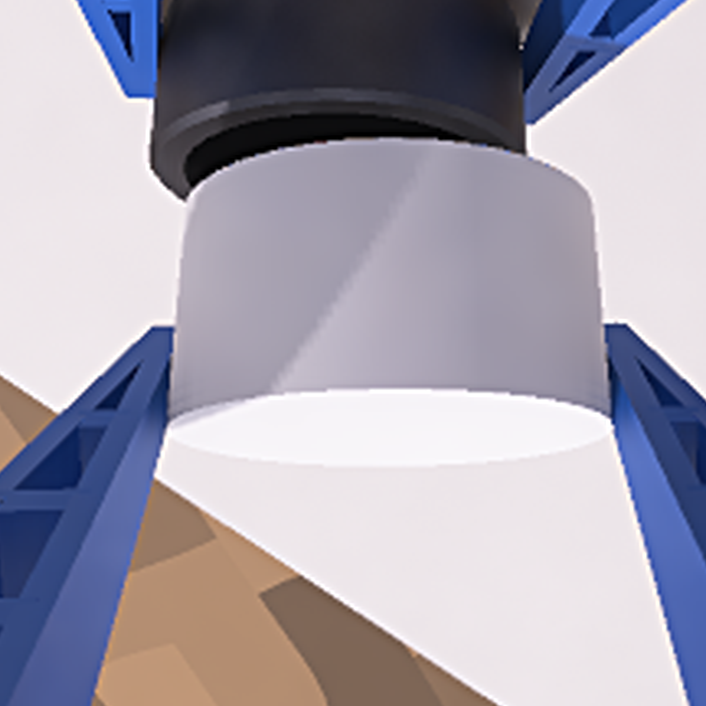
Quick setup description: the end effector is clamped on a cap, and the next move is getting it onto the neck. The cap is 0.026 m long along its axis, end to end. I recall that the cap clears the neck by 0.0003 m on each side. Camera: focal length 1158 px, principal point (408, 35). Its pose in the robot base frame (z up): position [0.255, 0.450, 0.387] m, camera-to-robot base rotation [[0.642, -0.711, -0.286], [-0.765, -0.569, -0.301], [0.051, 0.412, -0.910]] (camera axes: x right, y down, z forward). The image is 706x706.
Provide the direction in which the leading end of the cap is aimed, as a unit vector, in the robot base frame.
[0.49, 0.37, -0.79]
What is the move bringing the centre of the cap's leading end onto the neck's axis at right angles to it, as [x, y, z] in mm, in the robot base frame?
[-2.4, 6.3, 1.4]
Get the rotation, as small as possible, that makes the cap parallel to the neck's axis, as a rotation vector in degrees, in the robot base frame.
[0, 0, 0]
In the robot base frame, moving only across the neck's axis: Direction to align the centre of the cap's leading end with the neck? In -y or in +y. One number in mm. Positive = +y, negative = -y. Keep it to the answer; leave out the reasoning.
6
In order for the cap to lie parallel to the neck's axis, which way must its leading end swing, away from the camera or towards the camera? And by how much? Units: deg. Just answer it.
0°
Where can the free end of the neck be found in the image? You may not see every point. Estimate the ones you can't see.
(339, 176)
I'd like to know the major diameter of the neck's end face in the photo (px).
362 px
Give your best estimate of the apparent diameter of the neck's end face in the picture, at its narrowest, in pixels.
134 px
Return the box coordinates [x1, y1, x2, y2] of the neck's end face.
[157, 100, 518, 234]
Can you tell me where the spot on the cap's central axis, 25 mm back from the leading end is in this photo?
(389, 423)
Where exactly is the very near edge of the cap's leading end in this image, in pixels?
(395, 136)
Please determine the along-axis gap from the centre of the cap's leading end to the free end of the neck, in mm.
4 mm
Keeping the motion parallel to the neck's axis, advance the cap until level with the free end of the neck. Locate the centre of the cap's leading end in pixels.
(389, 184)
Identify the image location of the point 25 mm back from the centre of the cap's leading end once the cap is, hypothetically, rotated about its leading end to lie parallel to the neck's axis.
(389, 423)
